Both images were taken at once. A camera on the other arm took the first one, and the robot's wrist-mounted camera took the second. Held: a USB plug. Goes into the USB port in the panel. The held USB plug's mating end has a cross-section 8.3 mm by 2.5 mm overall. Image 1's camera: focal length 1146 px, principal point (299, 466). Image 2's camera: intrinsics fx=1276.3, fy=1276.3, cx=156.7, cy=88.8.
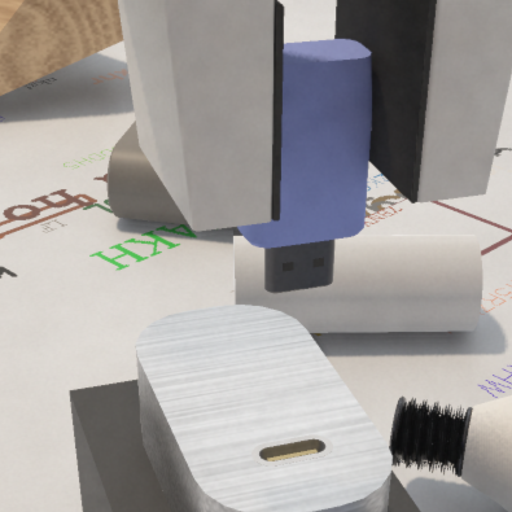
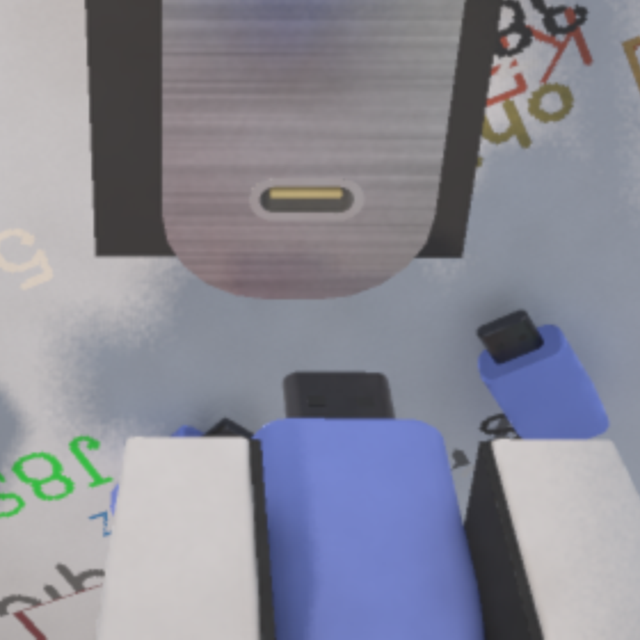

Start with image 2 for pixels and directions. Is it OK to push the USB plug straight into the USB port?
Yes. It's lined up and straight, so guide it straight in.
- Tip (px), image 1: (298, 285)
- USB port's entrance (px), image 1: (292, 450)
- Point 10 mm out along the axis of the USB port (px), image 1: (294, 384)
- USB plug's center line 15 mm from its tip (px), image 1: (302, 161)
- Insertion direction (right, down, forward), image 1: [-0.03, 0.80, 0.60]
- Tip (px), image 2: (335, 381)
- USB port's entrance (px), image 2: (306, 199)
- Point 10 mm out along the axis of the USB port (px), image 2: (316, 269)
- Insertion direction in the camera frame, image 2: [0.01, -0.53, 0.85]
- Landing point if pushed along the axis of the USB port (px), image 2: (308, 199)
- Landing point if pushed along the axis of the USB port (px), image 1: (294, 449)
